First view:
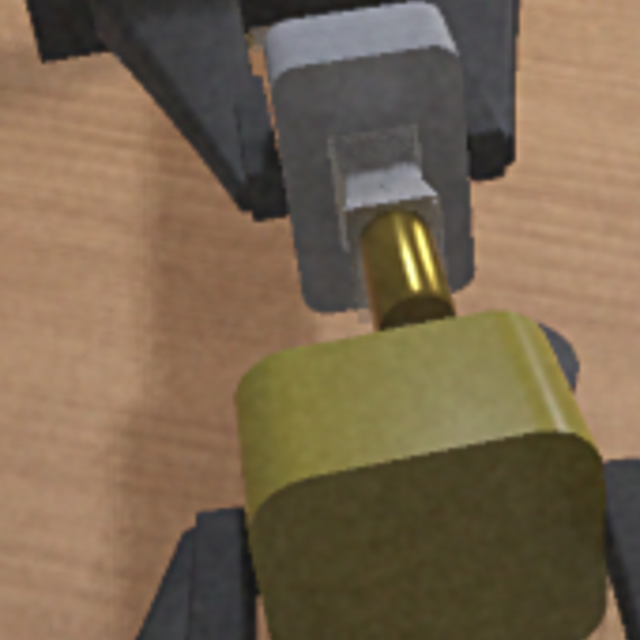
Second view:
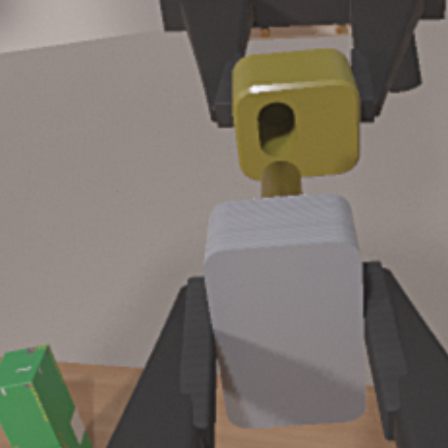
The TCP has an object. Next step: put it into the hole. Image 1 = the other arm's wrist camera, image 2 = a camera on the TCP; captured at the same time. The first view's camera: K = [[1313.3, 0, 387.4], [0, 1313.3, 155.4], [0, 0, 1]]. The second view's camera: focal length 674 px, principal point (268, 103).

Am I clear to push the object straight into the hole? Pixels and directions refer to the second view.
No. Tilt the object's tail end 3 degrees to the far side, pivoting on its tip. Move the object 5.9 mm to the near side. Then push it straight in.
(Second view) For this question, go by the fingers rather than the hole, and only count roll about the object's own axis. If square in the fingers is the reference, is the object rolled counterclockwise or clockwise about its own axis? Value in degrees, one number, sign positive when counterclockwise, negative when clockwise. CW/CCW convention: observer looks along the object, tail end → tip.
0
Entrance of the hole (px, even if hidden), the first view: (447, 412)
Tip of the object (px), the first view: (420, 347)
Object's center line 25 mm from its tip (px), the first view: (392, 240)
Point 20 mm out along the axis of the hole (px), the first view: (416, 316)
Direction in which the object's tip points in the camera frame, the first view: [0.15, 0.53, -0.84]
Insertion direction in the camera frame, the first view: [0.17, 0.47, -0.86]
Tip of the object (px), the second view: (281, 188)
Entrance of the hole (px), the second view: (277, 130)
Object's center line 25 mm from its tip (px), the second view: (284, 246)
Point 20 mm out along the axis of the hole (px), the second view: (281, 169)
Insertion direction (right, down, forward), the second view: [-0.04, -0.50, 0.87]
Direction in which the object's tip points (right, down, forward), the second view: [-0.01, -0.45, 0.89]
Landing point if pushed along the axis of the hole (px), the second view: (277, 146)
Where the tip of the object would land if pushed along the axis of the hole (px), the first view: (453, 448)
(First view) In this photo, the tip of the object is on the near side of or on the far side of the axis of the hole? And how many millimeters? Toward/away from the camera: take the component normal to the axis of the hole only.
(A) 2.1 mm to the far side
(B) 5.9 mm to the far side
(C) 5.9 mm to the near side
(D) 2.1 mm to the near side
B
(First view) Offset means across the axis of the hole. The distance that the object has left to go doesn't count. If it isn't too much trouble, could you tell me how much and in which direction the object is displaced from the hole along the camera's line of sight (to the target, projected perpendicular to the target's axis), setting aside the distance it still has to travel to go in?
5.9 mm away from the camera
